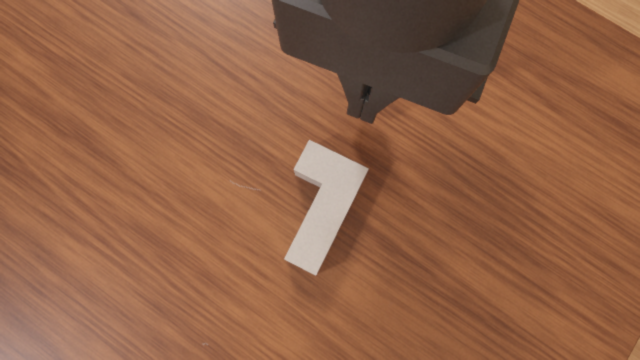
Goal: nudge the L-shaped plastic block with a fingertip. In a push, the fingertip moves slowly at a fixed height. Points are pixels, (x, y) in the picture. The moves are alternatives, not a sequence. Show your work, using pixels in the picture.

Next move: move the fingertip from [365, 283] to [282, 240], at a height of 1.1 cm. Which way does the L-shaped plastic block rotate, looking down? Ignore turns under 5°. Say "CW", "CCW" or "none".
Center of mass: [324, 203]
Looking along the push, its line passes 3.4 cm left of the center of mass.
Pushing on the left turns it clockwise.
Answer: CW

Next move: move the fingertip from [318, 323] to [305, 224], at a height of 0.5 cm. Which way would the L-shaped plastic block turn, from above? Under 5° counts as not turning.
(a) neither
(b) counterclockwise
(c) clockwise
Center of mass: [324, 203]
Looking along the push, its line passes 1.4 cm left of the center of mass.
Pushing on the left turns it clockwise.
Answer: c

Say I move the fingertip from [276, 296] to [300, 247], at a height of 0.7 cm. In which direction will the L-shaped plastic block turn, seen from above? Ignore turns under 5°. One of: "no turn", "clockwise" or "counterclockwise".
Center of mass: [324, 203]
Looking along the push, its line passes 0.1 cm left of the center of mass.
That leaves almost no lever to turn it.
Answer: no turn
